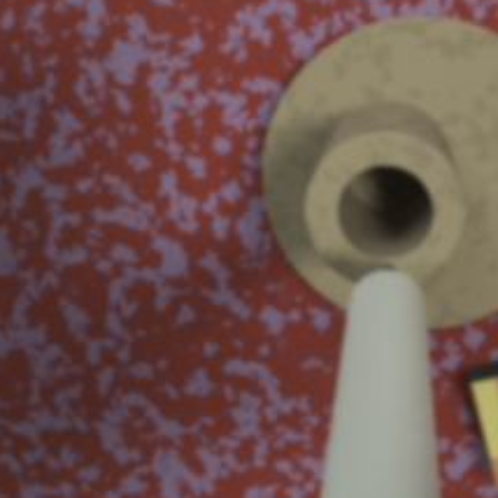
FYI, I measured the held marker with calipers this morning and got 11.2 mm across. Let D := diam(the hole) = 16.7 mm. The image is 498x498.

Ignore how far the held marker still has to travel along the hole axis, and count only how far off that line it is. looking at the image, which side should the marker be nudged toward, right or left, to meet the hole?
left
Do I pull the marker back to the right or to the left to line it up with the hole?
left
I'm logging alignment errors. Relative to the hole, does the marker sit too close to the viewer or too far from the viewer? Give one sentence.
It sits too far from the viewer.
